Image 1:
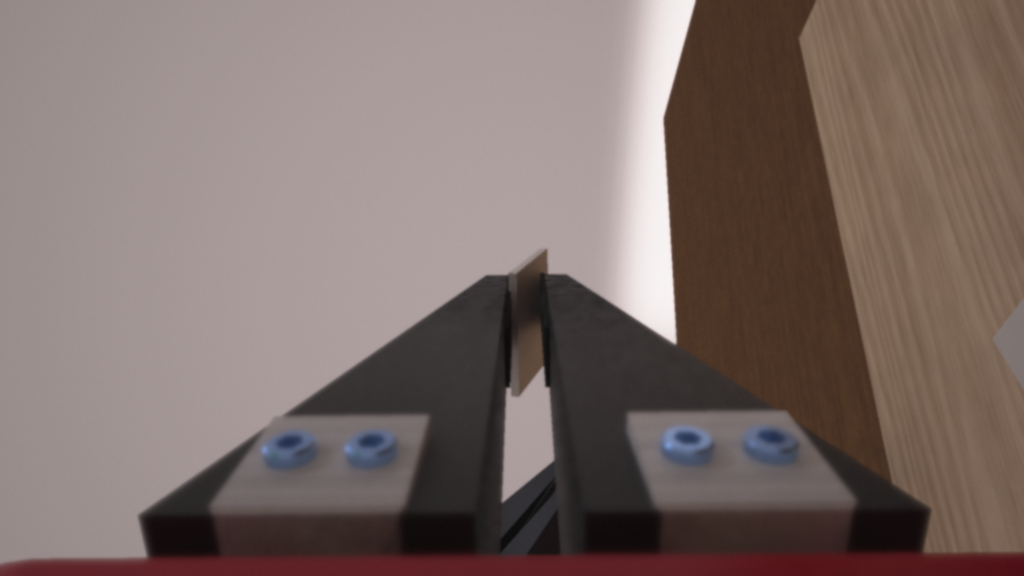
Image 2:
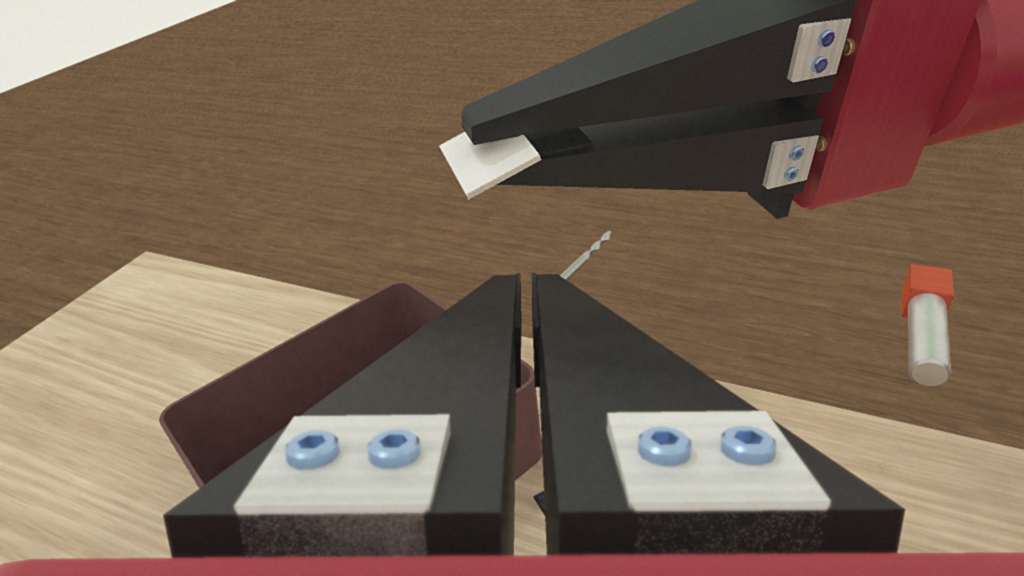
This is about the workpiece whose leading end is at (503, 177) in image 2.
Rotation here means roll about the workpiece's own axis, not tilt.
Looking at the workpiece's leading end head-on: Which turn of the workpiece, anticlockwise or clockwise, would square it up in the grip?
clockwise
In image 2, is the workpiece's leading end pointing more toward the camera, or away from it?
toward
